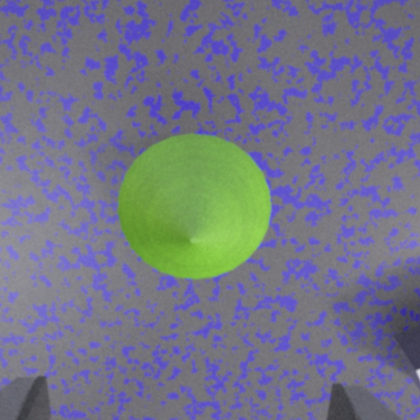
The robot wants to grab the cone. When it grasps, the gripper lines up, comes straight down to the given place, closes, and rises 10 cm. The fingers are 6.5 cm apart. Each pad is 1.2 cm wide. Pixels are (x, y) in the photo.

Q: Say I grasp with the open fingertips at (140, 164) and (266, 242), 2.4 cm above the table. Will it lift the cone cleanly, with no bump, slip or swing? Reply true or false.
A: false
